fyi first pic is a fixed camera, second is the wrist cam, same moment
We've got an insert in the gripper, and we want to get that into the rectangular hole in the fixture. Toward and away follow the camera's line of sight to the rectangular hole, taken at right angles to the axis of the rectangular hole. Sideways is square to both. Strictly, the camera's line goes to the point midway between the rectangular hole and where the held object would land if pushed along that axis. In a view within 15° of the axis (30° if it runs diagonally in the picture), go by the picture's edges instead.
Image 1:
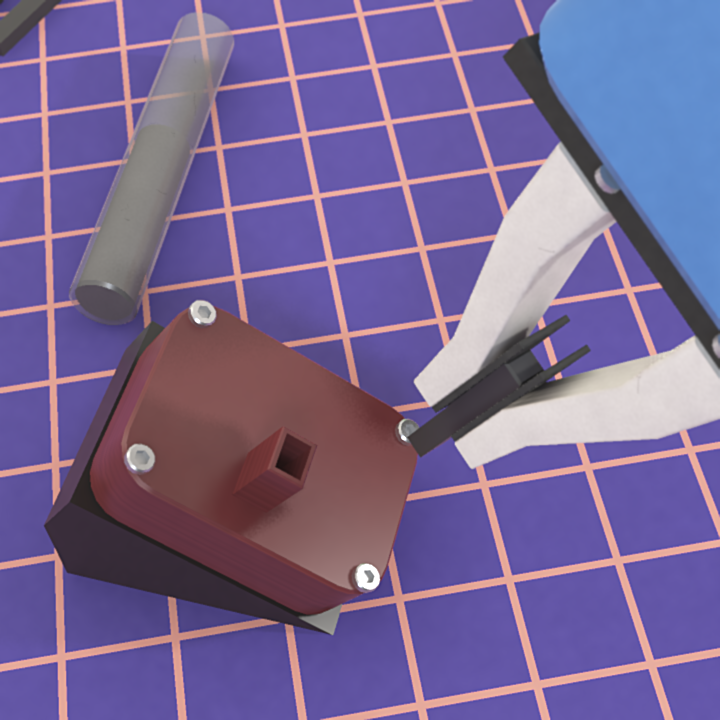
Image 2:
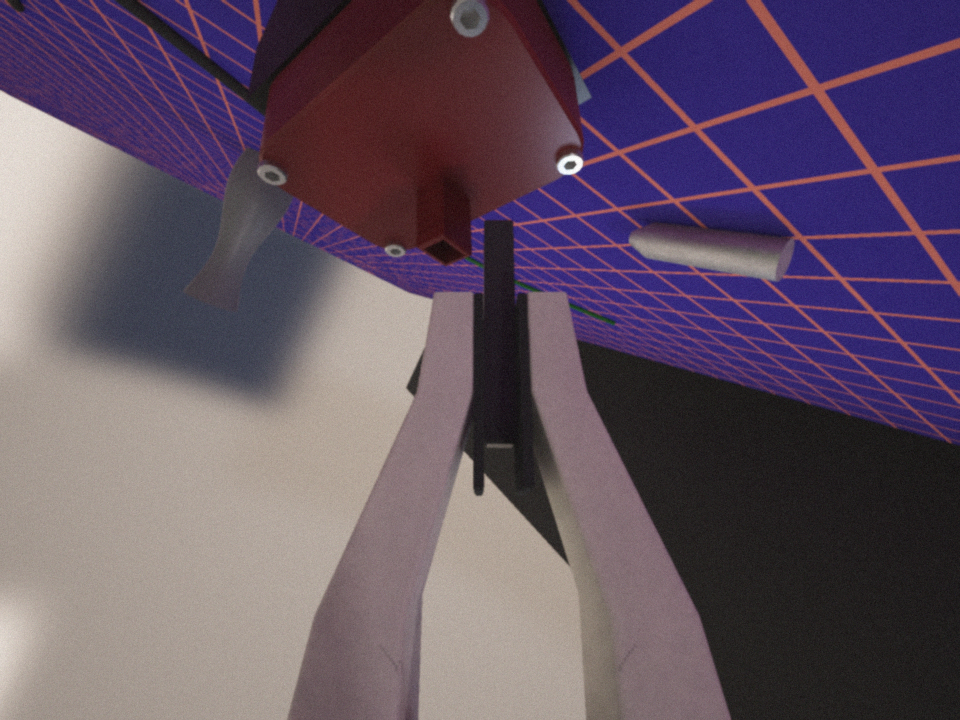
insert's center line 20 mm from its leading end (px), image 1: [469, 407]
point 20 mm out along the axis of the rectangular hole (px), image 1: [337, 425]
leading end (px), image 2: [497, 230]
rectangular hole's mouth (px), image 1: [293, 456]
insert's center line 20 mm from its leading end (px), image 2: [498, 325]
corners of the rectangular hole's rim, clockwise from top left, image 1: [286, 432], [311, 446], [300, 480], [274, 467]
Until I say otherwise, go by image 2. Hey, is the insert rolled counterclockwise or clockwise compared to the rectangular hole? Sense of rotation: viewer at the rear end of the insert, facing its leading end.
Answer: clockwise
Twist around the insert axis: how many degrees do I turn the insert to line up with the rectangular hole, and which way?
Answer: 35°, counterclockwise
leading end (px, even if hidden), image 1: [424, 440]
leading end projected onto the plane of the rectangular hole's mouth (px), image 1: [397, 457]
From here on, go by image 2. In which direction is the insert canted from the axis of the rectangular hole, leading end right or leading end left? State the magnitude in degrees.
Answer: 3° right
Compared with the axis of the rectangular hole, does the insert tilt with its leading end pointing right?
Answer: yes
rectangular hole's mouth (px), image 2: [444, 252]
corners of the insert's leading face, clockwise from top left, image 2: [486, 219], [510, 220], [508, 239], [486, 239]
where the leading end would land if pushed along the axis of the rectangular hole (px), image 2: [494, 182]
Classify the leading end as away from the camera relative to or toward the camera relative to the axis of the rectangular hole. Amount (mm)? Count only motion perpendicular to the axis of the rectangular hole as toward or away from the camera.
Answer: 24.9 mm toward
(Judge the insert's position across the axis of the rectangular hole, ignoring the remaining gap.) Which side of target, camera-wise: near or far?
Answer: Near.
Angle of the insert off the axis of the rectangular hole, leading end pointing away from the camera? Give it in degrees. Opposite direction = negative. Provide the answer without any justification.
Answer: -3
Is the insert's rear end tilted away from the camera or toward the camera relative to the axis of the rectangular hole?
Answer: away
